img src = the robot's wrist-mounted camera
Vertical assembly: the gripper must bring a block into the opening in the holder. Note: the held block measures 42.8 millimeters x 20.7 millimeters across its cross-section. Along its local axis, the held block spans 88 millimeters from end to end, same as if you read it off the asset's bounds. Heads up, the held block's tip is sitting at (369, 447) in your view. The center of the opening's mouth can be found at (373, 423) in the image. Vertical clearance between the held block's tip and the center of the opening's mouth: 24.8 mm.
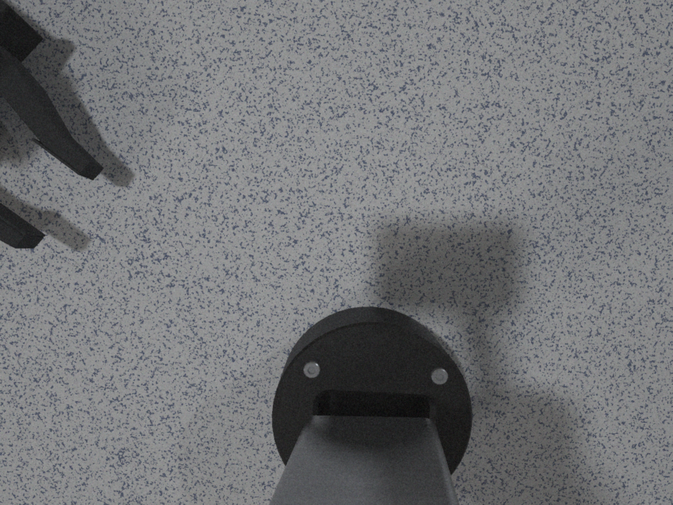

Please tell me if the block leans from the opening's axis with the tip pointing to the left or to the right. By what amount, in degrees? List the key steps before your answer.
Tip at (369, 447)
20 mm back along its center line: (367, 482)
If it were straight, that would be at (375, 488)
The difference has a component of 6.7 px to the left
At about 3.62 px/mm, that's 6.7 / 3.62 = 1.9 mm
Its tail end leans asin(1.9 / 20) = 5° that way, so its tip points to the right
=> Right, 5°
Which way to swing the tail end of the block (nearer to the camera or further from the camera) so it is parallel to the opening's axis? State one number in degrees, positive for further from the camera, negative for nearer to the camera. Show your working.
If it were straight, the block would be seen about 31° from end-on
It's seen about 26° from end-on
Its tail end leans 31 - 26 = 5° nearer to the camera, so its tip points further from the camera
=> 5
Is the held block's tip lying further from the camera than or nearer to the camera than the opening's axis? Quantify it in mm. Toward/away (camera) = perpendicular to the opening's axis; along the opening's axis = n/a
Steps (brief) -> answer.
Tip at (369, 447), opening at (373, 423)
Gap along the axis ≈ 24.8 mm
Pushed straight in, it lands at (364, 411)
Its miss has a component of 13.6 px nearer to the camera
Scale that way ≈ 2.49 px/mm
Offset = 13.6 / 2.49 = 5.5 mm
=> Nearer, 5.5 mm
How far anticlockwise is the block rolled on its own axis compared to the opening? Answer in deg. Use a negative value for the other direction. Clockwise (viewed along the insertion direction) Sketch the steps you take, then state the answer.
Across its tip, its midline runs from (304, 446) to (436, 449)
Matched to the opening, that would run from (304, 440) to (436, 455)
So it's rolled about 5° anticlockwise
=> 5
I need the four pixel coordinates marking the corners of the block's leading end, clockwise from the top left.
(303, 414), (436, 417), (437, 482), (305, 477)
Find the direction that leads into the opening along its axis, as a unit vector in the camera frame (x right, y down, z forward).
[0.00, -0.10, 1.00]
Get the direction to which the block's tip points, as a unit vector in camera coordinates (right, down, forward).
[0.11, -0.02, 0.99]
